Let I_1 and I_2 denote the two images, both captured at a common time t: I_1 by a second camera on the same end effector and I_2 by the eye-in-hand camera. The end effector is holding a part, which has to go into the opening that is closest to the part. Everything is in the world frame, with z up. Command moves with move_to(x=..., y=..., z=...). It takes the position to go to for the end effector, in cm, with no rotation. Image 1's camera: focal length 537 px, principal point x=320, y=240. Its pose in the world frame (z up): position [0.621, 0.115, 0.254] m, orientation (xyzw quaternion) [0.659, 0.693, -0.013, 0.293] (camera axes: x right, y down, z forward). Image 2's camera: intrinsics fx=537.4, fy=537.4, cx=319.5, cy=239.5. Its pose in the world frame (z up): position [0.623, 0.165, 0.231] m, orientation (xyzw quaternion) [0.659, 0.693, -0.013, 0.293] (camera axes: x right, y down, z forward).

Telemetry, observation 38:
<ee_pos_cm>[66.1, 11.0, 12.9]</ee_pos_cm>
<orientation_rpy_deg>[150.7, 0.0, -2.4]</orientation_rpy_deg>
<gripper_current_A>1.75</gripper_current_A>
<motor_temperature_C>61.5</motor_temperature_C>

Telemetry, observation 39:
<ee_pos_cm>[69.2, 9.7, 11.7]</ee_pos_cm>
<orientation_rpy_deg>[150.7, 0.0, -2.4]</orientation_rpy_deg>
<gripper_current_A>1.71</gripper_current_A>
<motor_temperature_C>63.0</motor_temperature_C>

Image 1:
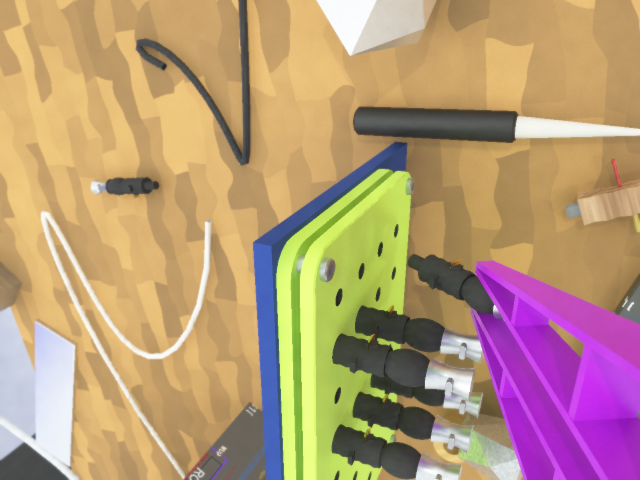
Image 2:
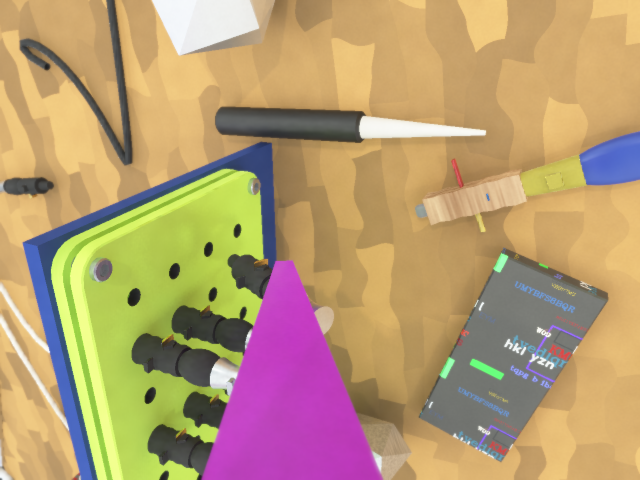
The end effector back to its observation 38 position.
move_to(x=66.1, y=11.0, z=12.9)

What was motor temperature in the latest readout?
63.0 C

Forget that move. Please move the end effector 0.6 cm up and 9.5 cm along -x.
move_to(x=59.7, y=9.7, z=12.3)

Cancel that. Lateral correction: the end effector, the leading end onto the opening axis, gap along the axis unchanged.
move_to(x=69.2, y=9.7, z=11.4)
